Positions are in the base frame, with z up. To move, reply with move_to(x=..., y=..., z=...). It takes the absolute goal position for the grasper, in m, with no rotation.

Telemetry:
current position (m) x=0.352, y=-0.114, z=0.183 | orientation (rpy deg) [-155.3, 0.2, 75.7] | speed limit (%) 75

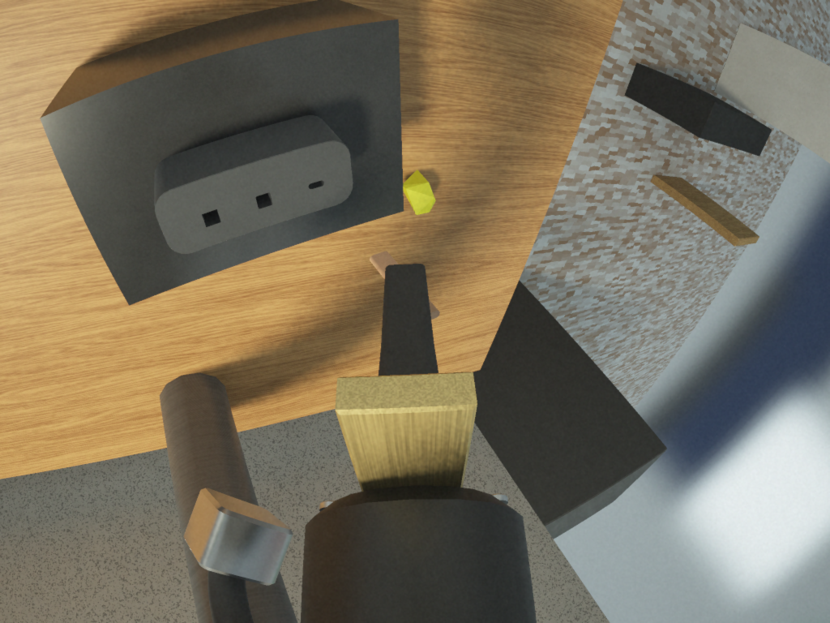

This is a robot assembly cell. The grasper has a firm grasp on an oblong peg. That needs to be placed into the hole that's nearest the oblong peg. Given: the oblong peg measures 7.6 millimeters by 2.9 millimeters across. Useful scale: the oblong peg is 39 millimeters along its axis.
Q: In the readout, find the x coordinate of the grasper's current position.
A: 0.352
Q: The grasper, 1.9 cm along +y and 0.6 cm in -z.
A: move_to(x=0.352, y=-0.095, z=0.177)
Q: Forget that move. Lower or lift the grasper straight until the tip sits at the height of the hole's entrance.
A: move_to(x=0.352, y=-0.114, z=0.118)
